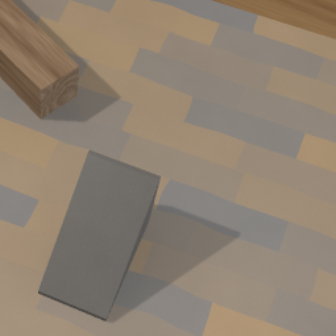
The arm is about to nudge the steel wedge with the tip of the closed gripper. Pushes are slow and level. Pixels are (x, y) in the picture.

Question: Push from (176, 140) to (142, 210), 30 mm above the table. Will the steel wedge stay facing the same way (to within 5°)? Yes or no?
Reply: No
